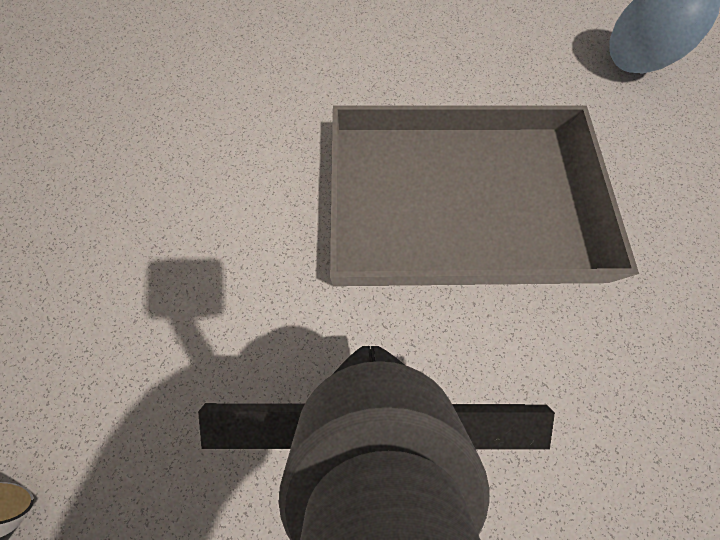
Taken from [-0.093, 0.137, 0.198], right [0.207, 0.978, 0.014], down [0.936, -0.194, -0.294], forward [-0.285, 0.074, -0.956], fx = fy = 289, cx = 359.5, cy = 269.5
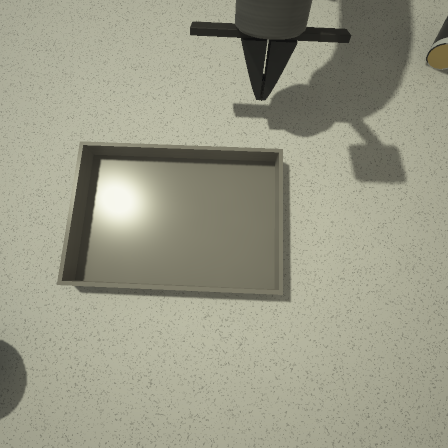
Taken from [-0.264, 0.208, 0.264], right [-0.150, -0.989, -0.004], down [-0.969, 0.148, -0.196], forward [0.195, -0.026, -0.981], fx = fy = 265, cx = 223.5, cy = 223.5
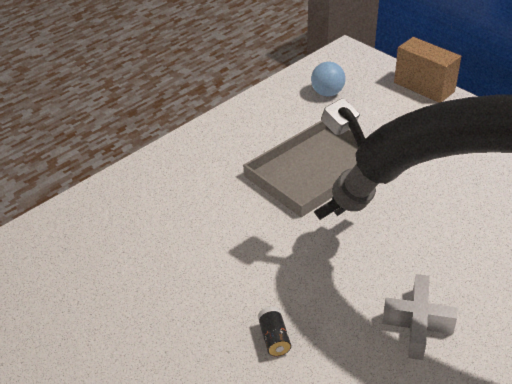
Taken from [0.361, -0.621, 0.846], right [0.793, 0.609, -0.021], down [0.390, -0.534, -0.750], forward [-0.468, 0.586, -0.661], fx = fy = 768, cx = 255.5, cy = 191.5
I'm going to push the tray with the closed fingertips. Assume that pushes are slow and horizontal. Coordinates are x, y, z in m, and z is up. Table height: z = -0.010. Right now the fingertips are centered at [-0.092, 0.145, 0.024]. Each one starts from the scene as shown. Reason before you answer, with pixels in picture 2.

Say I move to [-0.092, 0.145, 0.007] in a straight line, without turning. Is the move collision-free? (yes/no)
Path of the gripper's tip: [260, 96] to [258, 107]
Height above the table: 0.034 m to 0.017 m
Nothing is in the way.
Answer: yes

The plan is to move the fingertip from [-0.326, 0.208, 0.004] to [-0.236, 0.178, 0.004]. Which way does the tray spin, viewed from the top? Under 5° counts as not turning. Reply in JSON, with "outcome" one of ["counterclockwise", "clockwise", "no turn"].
Center of mass: [178, 217]
Path: [235, 344] to [251, 243]
Looking along the push, its line passes 0.077 m right of the center of mass.
Pushing on the right turns it counterclockwise.
Answer: {"outcome": "counterclockwise"}

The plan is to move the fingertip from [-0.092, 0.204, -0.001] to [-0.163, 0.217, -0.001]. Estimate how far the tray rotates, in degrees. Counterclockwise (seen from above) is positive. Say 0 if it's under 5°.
Center of mass: [178, 217]
Path: [205, 119] to [201, 181]
Looking along the push, its line passes 0.022 m left of the center of mass.
Pushing on the left turns it clockwise.
Answer: -7
